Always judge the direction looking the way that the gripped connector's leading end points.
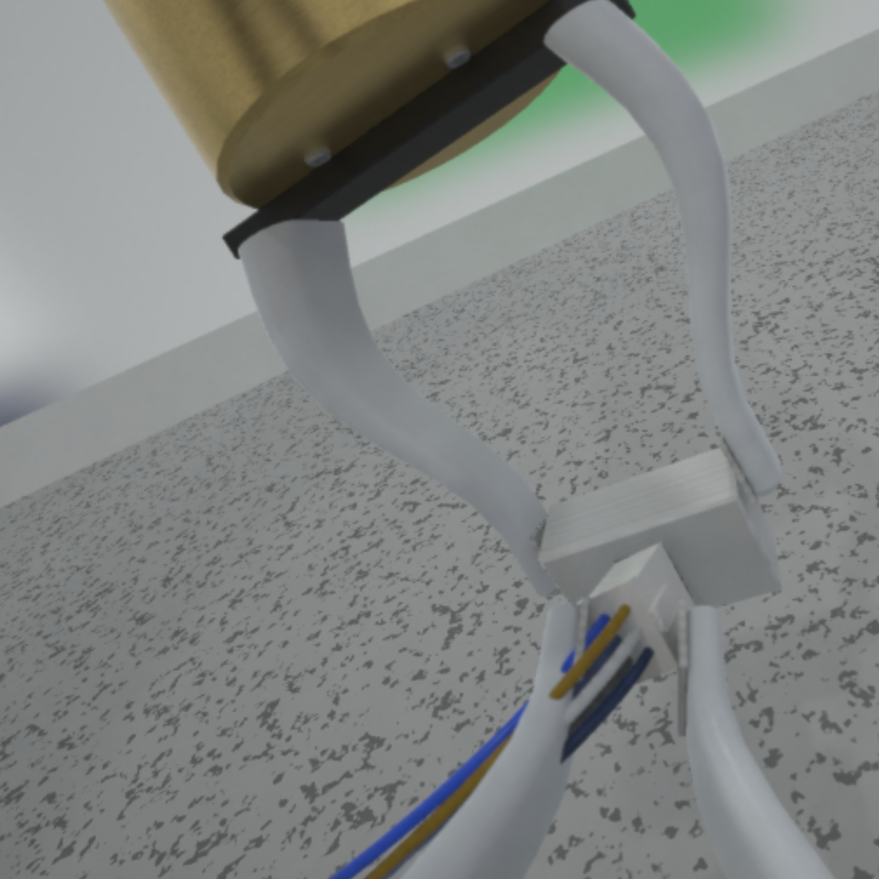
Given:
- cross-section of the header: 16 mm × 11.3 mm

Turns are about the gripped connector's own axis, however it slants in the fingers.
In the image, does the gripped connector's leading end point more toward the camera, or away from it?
away

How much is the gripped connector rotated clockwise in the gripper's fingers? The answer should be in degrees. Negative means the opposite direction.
-29

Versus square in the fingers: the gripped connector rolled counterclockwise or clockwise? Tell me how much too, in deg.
counterclockwise, 29°
